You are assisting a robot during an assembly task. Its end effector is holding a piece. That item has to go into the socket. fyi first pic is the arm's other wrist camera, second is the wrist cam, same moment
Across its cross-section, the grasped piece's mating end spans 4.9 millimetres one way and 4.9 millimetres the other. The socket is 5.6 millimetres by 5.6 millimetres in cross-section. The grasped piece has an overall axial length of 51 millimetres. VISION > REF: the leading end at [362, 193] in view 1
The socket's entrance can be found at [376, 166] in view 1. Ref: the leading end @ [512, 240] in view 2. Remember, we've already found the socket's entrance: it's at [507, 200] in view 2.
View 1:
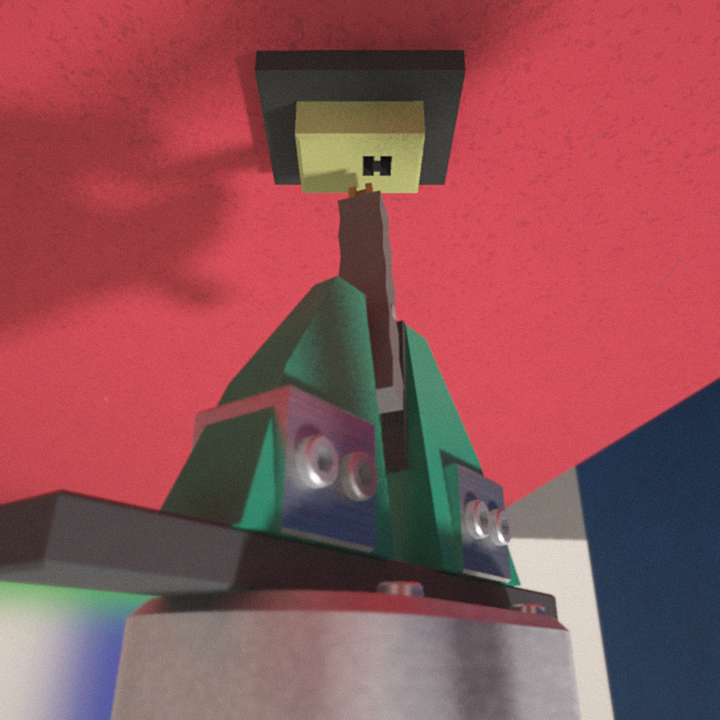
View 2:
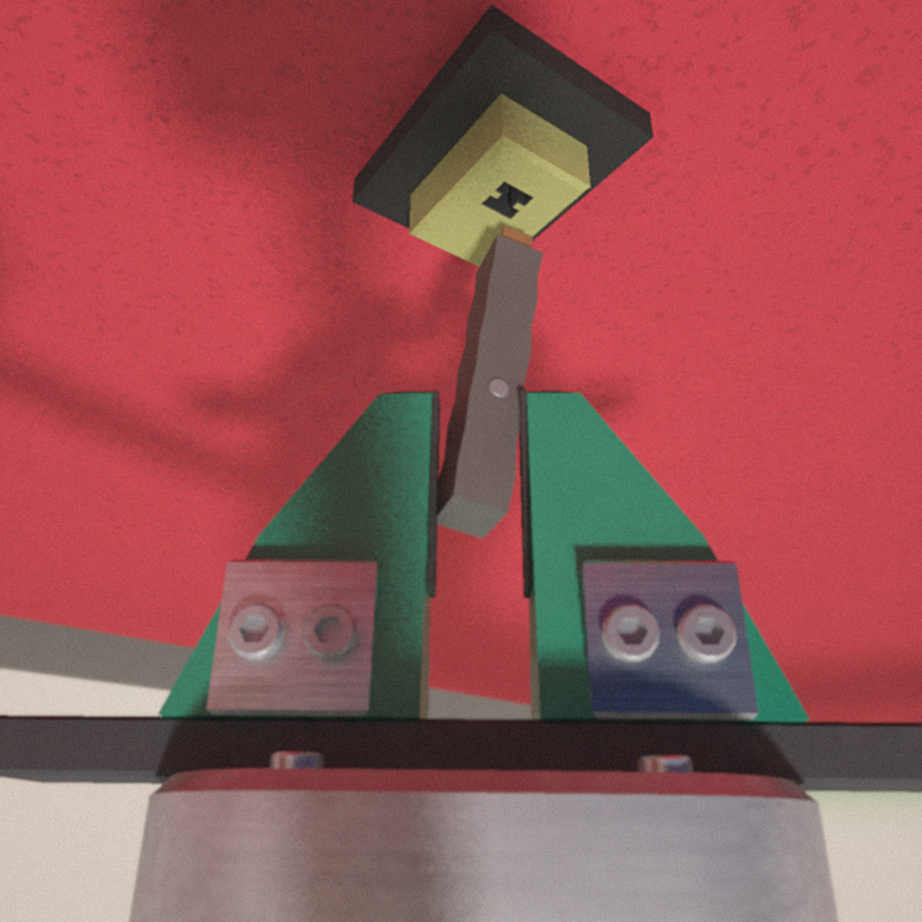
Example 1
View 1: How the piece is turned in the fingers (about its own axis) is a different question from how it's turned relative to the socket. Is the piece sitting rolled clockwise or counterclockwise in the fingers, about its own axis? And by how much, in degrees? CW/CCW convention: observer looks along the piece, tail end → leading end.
Clockwise, 21.7°

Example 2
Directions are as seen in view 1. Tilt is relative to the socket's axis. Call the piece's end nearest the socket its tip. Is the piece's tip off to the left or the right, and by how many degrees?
The left, 1.9°

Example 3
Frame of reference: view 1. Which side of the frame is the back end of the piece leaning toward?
Right

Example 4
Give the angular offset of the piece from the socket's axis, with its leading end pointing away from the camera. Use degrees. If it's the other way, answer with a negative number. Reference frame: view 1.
+10.9

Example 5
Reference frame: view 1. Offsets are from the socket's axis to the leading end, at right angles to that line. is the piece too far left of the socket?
yes

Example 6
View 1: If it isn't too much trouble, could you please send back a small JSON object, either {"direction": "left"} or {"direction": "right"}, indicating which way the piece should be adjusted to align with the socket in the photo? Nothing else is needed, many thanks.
{"direction": "right"}

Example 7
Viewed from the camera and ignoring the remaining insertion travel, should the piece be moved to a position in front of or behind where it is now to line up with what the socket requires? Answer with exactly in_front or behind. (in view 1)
in_front

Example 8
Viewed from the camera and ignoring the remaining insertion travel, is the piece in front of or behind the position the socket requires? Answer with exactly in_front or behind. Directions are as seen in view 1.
behind

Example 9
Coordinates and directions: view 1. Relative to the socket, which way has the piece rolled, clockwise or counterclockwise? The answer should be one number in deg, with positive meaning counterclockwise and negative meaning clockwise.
+15.4

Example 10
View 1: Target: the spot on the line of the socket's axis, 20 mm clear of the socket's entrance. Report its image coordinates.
[378, 246]

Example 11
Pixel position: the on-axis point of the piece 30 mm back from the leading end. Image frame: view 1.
[368, 302]

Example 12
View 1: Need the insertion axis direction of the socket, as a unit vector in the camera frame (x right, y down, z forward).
[0.00, -0.90, 0.43]

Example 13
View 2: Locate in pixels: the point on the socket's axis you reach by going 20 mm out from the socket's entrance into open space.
[510, 304]

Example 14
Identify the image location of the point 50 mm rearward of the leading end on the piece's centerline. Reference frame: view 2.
[470, 509]

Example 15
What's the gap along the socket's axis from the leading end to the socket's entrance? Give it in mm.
4.4 mm

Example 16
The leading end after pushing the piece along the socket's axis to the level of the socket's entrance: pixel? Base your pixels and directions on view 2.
[511, 219]

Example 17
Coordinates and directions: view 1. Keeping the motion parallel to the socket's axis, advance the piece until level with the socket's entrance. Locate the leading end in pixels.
[362, 176]

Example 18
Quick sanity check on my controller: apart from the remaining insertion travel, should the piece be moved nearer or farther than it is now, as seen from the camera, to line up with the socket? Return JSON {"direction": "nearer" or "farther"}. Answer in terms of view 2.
{"direction": "nearer"}

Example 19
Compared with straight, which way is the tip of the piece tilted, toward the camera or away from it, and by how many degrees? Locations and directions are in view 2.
Away from the camera, 8.3°

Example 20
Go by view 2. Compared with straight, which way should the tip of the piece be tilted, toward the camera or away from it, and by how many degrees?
Toward the camera, 8.3°
